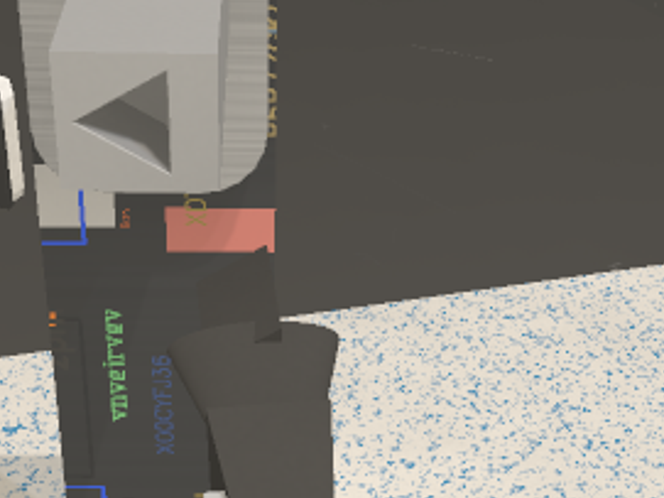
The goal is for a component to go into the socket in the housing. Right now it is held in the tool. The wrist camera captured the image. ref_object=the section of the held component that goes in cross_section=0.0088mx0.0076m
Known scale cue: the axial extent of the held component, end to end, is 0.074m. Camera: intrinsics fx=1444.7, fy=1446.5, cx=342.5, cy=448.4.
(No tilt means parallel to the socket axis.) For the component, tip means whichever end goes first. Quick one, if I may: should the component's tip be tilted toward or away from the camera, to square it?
Away
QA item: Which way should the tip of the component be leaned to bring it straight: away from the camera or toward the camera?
The tip should be leaned 7° away from the camera.
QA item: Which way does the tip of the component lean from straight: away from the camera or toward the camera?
The tip leans 7° toward the camera.
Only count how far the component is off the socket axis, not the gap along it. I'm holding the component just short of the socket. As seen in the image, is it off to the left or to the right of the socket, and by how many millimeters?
To the right, 12.4 mm
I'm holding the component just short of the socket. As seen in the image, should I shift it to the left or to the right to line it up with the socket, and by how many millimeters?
To the left, 12.4 mm
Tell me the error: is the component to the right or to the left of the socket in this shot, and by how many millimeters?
To the right, 12.4 millimeters
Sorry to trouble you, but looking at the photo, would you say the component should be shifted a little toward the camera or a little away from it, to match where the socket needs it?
toward
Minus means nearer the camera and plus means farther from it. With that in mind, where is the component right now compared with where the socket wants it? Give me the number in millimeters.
+15.1 mm
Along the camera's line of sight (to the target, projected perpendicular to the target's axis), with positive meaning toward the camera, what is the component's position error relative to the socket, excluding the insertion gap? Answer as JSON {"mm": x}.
{"mm": -15.1}
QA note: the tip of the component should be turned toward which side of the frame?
Right
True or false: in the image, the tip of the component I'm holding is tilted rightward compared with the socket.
False
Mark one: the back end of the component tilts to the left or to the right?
right
